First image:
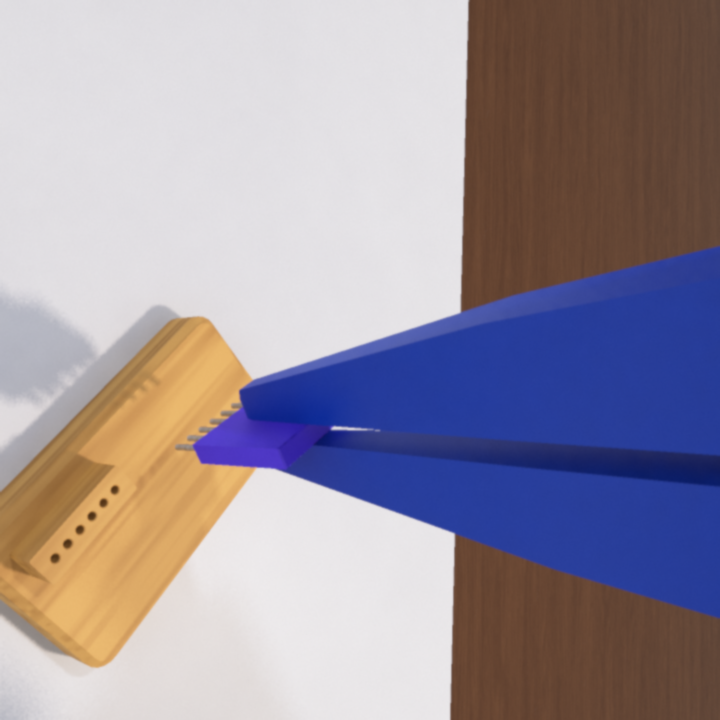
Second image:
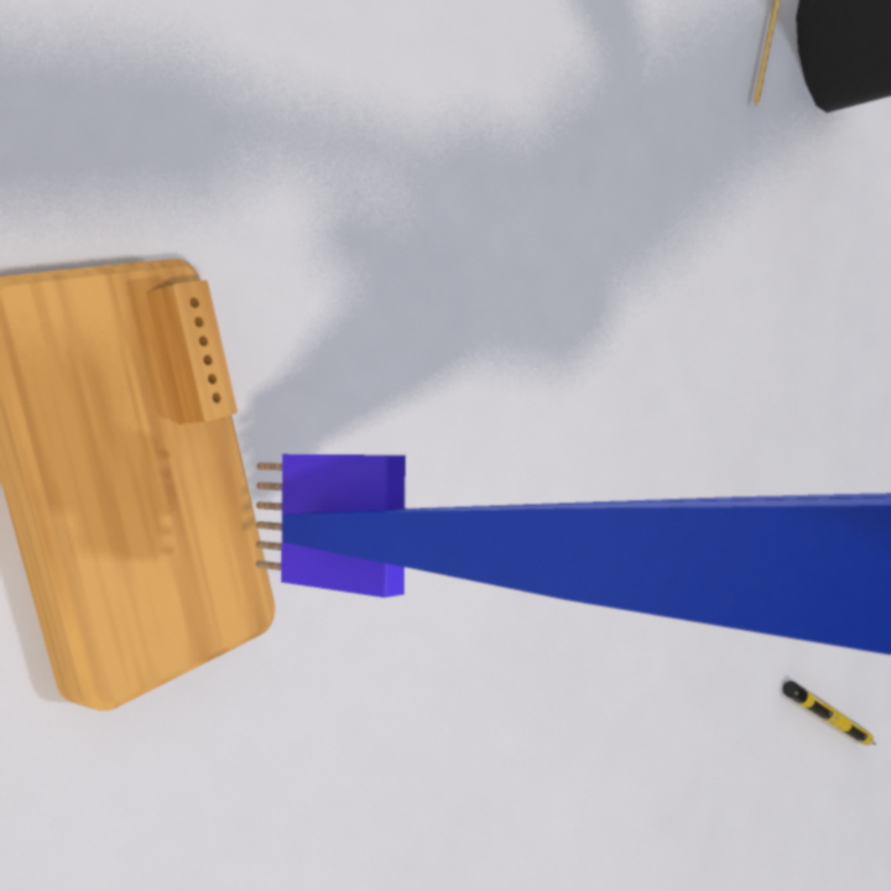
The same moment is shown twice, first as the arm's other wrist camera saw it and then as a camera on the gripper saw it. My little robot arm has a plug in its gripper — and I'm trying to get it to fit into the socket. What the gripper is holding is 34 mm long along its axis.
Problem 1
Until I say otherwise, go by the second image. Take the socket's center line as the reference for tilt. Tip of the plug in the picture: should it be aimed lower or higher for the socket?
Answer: lower
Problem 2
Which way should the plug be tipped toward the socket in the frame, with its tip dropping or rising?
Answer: dropping
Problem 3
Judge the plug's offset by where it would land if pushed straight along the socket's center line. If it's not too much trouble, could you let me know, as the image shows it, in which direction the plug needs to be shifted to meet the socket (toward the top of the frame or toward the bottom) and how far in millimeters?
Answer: Toward the top of the frame, 30 mm
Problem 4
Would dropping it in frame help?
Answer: No
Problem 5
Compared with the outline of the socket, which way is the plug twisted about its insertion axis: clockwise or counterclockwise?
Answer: It's twisted clockwise.
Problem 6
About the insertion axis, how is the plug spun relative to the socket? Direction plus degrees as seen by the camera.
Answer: CW 15°
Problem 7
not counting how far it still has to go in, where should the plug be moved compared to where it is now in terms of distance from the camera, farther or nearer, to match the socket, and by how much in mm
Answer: nearer, 3 mm
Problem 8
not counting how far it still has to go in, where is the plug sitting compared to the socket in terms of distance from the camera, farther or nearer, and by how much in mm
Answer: farther, 3 mm
